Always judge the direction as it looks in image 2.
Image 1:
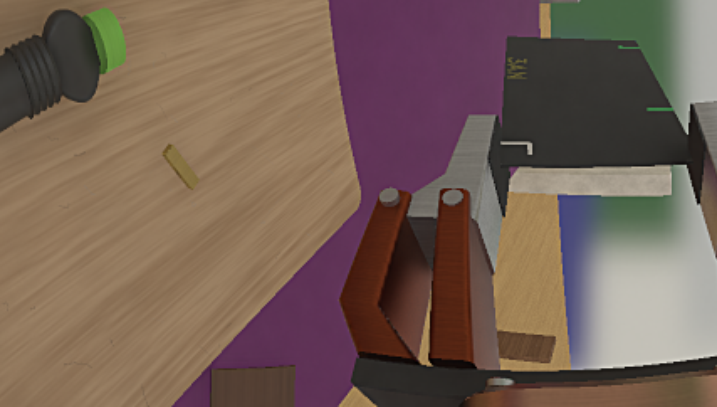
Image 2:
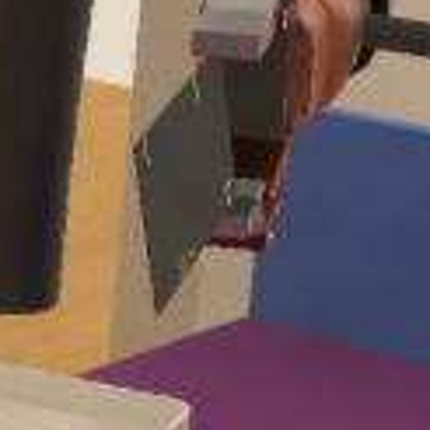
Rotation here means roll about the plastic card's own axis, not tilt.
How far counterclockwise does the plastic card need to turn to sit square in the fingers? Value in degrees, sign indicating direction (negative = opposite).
-8

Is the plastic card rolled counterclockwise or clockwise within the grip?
Counterclockwise
